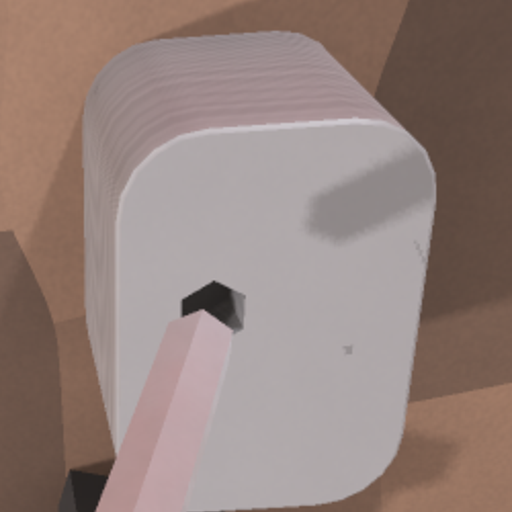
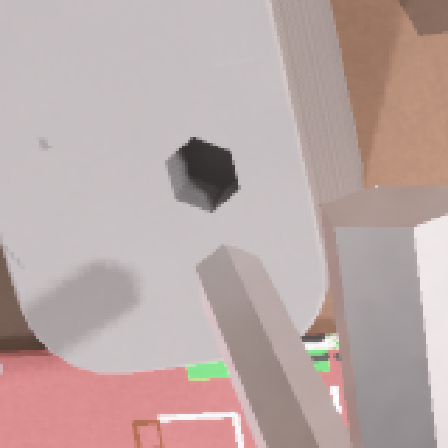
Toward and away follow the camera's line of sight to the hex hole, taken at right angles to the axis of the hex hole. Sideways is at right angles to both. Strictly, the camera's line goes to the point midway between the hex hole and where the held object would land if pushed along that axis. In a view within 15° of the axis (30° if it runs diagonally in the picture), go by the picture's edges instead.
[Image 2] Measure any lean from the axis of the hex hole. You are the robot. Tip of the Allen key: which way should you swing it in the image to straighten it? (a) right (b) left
a

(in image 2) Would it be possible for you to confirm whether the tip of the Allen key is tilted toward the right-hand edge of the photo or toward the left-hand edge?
It is tilted toward the left-hand edge.

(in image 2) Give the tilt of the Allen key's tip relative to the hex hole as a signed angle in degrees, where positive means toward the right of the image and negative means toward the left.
-13.9°

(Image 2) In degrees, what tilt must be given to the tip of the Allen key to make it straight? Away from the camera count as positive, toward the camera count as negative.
-11.0°

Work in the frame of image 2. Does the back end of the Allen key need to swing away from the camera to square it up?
Yes

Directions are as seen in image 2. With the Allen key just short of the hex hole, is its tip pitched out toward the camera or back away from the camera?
Back away from the camera

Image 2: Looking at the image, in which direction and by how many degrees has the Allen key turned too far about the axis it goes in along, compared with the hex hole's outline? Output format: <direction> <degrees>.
clockwise 4.4

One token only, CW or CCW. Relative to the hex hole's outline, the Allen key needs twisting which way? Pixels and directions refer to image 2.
CCW

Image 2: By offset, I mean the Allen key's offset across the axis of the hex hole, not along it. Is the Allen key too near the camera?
No

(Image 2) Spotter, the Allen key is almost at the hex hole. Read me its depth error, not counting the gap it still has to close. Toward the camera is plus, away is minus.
-1 mm

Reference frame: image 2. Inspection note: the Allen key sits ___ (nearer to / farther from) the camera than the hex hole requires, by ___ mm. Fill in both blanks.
Farther from, 1 mm

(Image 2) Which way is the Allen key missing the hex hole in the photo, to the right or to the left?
It's missing it to the right.

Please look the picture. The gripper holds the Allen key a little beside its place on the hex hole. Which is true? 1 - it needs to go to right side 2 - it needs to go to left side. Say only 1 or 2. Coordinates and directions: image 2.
2
